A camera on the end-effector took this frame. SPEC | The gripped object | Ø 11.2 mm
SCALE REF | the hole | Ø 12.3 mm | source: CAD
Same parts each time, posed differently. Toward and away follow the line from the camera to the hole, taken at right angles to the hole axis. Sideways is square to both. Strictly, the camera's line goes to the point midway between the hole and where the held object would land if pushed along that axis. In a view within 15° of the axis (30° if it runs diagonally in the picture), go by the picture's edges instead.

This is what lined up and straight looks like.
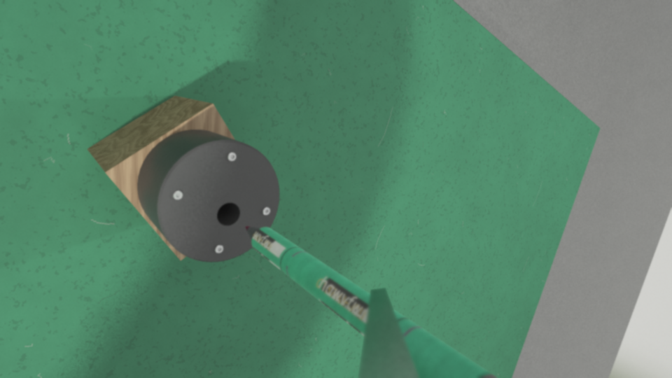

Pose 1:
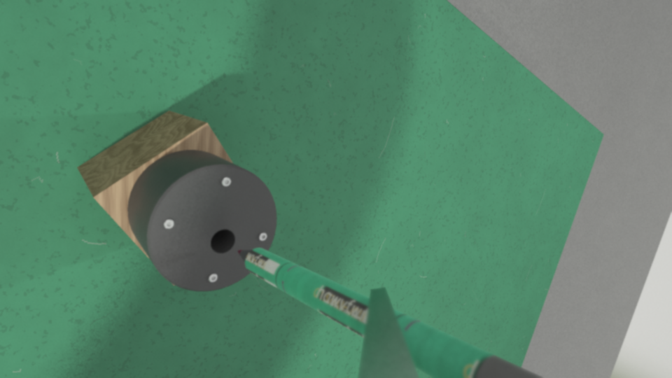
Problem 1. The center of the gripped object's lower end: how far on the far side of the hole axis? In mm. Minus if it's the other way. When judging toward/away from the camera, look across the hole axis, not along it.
3
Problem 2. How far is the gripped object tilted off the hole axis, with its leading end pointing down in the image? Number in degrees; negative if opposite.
6
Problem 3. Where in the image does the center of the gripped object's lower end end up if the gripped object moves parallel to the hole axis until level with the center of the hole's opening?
(229, 242)

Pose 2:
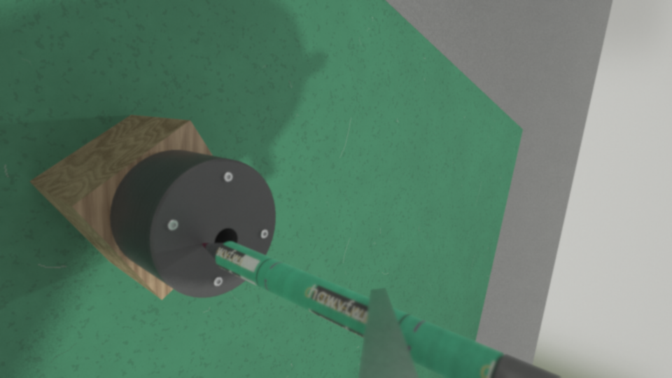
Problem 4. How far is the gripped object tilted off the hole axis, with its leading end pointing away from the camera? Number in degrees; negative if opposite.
-3
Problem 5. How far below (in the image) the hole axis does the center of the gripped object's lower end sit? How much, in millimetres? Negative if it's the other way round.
5
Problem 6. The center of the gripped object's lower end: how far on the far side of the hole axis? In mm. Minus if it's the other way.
-10
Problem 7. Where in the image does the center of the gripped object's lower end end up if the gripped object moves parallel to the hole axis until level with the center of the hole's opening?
(203, 244)

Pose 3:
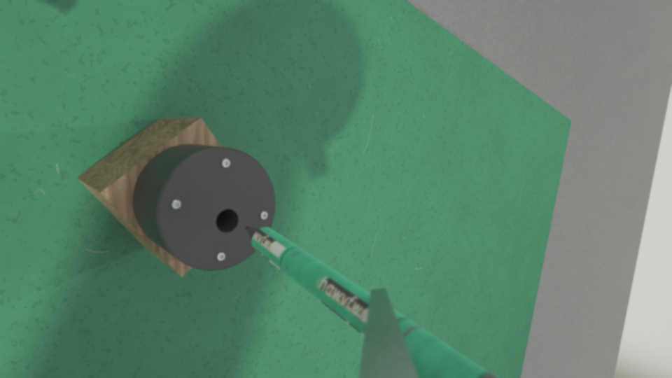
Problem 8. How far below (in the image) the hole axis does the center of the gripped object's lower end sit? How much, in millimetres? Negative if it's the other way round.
-1
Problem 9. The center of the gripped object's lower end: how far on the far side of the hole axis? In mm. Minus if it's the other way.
-2
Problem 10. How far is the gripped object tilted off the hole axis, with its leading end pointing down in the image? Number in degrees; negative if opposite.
-7
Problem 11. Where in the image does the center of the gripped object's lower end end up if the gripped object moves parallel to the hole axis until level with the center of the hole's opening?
(225, 218)

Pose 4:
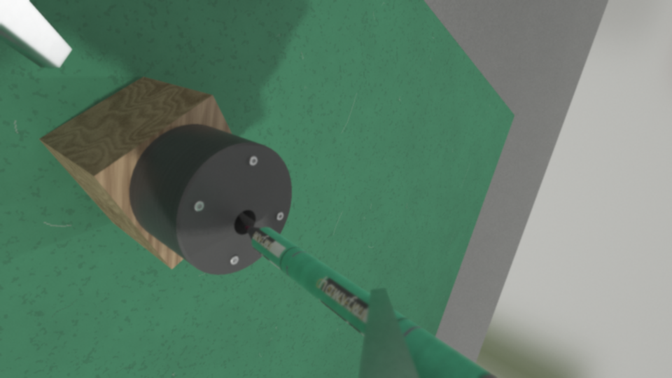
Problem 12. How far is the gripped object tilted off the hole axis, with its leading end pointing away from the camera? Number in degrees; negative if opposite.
13
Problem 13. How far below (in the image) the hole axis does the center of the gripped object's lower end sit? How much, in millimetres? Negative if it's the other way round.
2
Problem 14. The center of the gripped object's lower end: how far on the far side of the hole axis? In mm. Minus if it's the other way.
2
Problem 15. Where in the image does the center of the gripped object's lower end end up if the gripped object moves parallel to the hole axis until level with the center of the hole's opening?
(246, 226)

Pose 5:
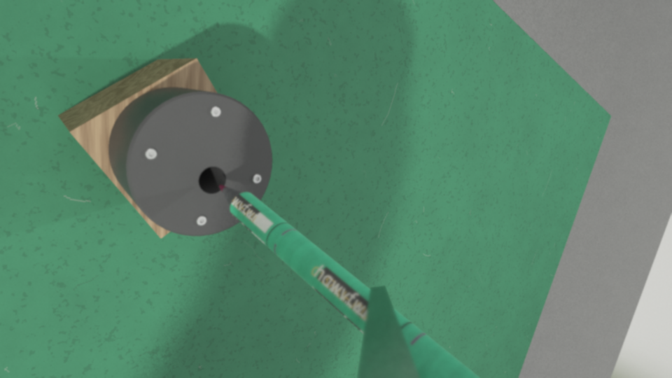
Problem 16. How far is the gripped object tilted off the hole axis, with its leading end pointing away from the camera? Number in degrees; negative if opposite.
-15
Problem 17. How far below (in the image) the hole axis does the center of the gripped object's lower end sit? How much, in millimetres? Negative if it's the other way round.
0
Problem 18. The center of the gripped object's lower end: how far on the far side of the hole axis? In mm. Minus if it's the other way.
1
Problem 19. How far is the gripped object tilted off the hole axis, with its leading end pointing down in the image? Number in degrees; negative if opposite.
-6
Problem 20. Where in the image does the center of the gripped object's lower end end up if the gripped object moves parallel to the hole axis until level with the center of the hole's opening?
(214, 182)

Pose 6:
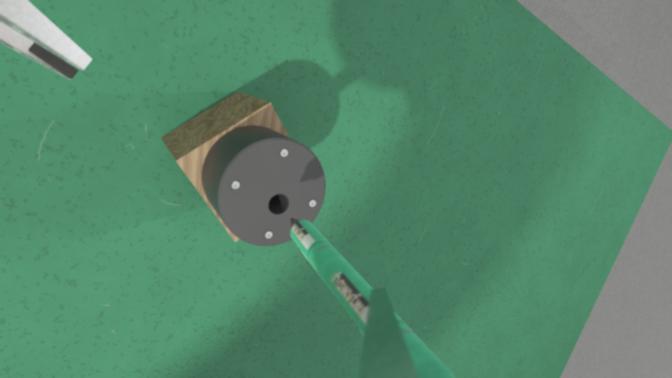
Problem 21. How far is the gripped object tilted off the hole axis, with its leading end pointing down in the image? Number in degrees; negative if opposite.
2
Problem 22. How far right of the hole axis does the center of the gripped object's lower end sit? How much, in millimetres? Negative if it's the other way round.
-4
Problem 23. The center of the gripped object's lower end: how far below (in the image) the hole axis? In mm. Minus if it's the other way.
-3
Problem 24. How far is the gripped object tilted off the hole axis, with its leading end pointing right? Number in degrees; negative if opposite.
6
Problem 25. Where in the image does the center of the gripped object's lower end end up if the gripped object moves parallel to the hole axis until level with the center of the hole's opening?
(270, 200)

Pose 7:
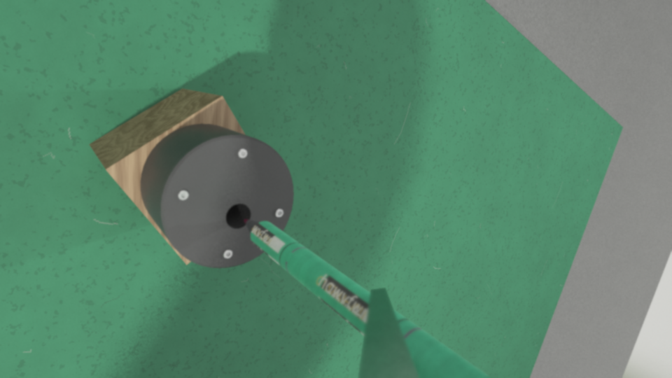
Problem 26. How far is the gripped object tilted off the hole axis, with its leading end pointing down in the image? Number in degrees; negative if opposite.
-2
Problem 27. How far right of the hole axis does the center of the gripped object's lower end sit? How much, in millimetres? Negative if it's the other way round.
2
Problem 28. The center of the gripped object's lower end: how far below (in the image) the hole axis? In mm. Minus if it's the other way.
2
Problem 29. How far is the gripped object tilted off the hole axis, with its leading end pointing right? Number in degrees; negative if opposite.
-2
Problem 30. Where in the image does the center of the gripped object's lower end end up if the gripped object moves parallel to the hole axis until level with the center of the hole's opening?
(243, 218)
